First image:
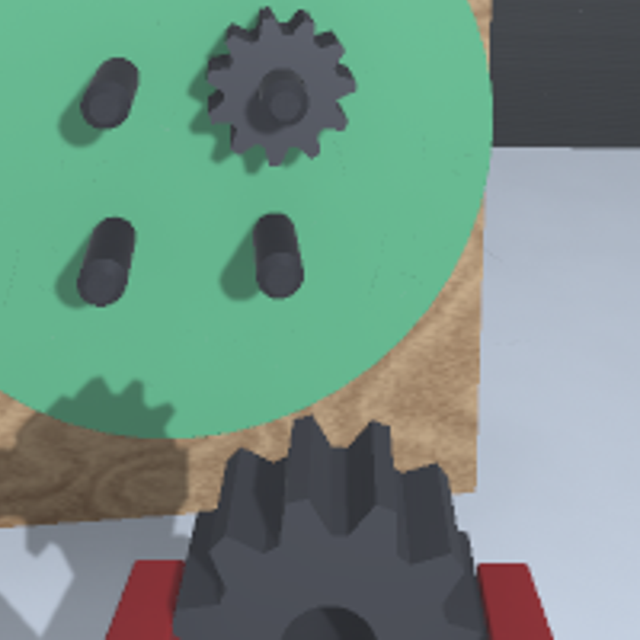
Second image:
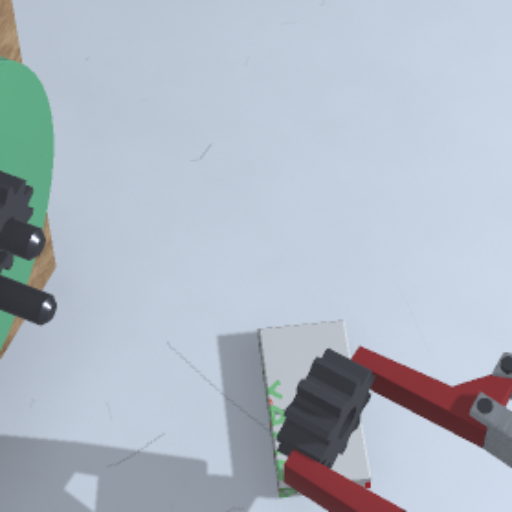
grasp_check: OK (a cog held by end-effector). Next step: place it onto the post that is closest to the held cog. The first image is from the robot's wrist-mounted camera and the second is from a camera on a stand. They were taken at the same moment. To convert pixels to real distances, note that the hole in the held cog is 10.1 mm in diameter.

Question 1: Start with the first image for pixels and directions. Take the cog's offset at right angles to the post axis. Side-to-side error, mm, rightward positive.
1.0 mm
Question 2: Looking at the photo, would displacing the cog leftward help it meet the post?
Yes
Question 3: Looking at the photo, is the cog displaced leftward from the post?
No
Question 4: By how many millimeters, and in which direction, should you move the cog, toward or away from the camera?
6.1 mm away from the camera
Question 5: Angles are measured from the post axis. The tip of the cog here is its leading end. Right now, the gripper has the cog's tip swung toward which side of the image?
Right
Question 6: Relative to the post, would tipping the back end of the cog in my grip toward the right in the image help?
Yes
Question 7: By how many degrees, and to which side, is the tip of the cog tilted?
8° to the right
